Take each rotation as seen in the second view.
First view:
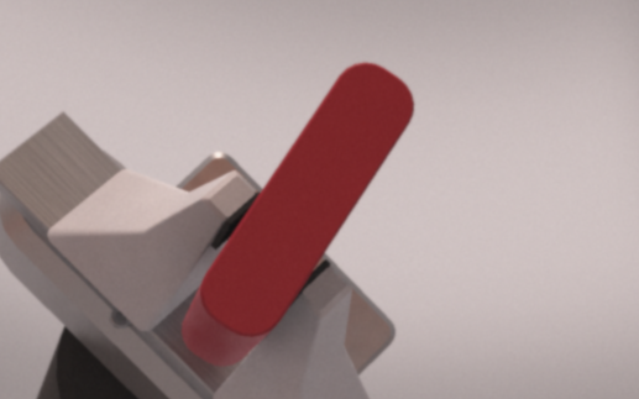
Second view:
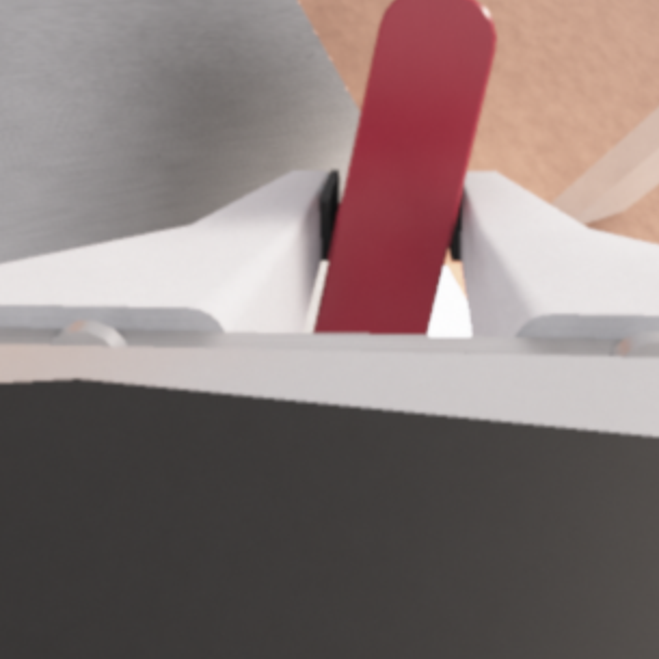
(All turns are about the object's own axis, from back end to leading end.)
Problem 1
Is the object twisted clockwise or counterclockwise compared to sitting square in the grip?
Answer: clockwise

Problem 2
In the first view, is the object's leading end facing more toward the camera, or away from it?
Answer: toward
